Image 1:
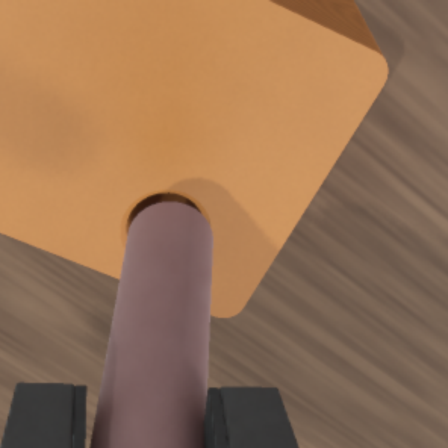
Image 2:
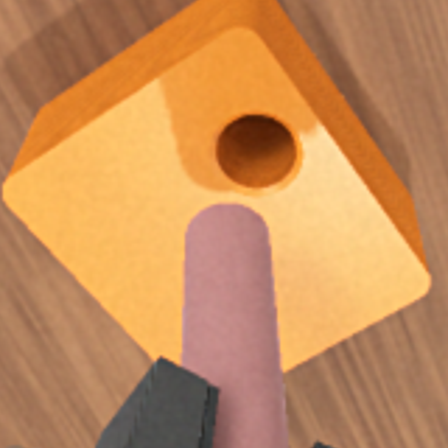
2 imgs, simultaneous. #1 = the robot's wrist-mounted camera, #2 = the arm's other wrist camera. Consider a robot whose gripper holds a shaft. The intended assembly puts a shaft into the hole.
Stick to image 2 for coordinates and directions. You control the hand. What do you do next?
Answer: Swing the shaft's rear end 4° left and 2° closer to the camera, pivoting on its tip. Move the shaft 4.7 mm right and 8.2 mm closer to the camera. Then slide it straight in.
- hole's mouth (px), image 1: (165, 231)
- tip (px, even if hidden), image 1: (170, 236)
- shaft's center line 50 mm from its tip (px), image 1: (153, 393)
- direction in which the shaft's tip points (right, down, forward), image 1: [0.12, -0.64, 0.76]
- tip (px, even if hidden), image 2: (227, 233)
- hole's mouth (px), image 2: (256, 155)
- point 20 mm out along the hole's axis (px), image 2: (253, 201)
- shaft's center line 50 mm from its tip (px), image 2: (232, 404)
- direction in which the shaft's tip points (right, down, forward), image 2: [-0.08, -0.59, 0.80]
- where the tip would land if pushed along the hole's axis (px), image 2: (231, 188)
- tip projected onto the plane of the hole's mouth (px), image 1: (168, 191)
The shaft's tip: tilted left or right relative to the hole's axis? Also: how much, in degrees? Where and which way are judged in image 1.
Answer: right, 4°
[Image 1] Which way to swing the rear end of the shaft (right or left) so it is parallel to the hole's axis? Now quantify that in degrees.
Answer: right, 4°
